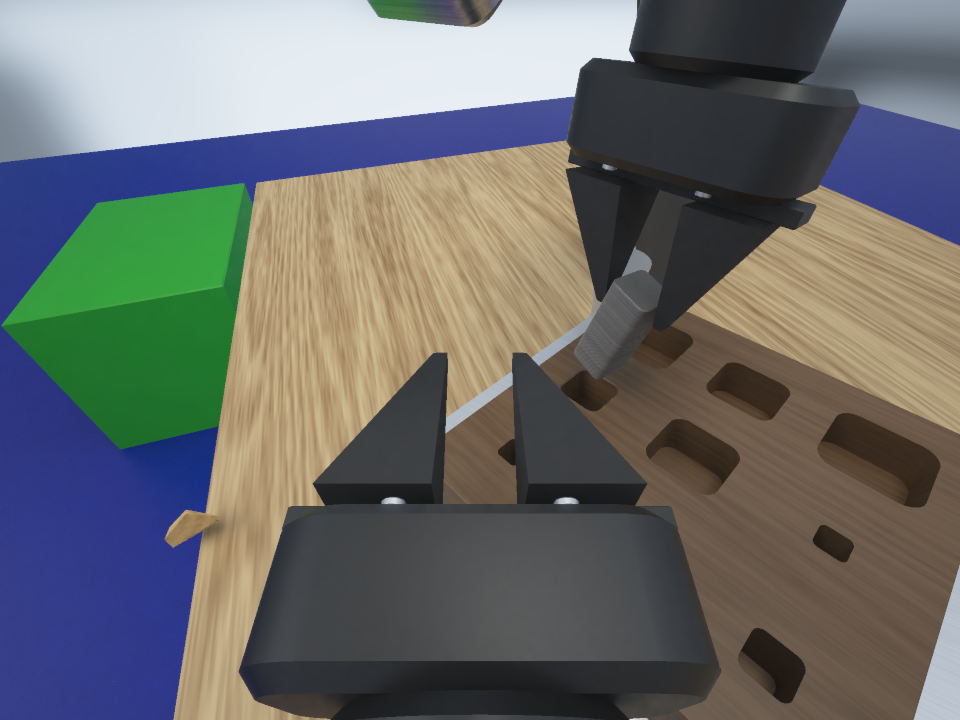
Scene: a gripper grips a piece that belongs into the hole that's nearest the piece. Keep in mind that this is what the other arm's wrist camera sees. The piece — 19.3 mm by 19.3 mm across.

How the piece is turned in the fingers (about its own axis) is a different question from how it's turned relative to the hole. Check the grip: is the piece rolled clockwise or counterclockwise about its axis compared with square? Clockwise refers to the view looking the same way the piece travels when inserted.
clockwise
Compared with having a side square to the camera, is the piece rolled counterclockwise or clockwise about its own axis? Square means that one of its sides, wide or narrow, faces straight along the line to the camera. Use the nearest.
clockwise
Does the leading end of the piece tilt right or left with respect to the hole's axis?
left
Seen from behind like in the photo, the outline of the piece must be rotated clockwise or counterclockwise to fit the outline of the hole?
counterclockwise
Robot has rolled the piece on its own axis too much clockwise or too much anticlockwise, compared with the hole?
clockwise
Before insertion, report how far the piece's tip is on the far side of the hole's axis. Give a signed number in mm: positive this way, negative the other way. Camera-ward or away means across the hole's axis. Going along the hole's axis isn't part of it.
6.5
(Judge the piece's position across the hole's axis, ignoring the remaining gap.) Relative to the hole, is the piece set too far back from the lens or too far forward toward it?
Too far back from the lens, 6.5 mm.
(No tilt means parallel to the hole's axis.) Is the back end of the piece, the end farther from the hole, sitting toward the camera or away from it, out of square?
Toward the camera
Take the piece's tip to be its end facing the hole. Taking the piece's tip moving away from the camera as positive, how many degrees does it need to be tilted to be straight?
-7°
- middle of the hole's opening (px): [589, 388]
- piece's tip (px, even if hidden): [597, 359]
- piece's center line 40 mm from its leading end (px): [634, 304]
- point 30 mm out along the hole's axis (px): [598, 343]
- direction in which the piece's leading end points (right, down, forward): [-0.17, 0.58, 0.80]
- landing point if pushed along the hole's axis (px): [593, 380]
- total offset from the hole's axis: 6.6 mm
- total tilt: 16°
